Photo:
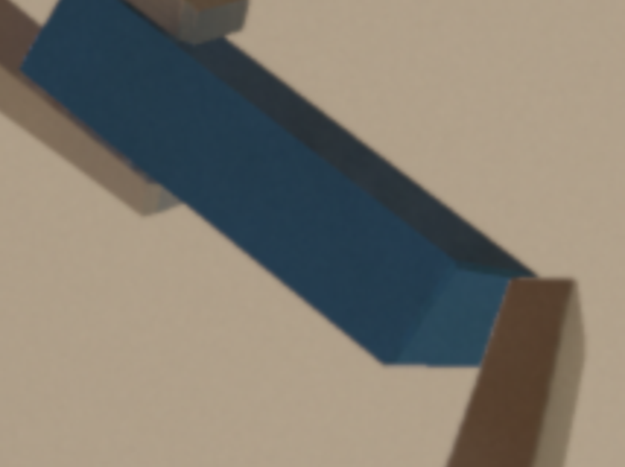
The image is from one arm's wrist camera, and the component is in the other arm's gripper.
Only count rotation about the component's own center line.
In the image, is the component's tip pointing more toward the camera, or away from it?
Toward

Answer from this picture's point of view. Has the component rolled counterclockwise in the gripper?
No

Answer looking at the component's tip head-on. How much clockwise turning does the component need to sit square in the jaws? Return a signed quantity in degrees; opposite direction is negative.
-28

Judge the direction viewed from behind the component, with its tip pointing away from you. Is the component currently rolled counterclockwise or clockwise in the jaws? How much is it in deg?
28 deg counterclockwise
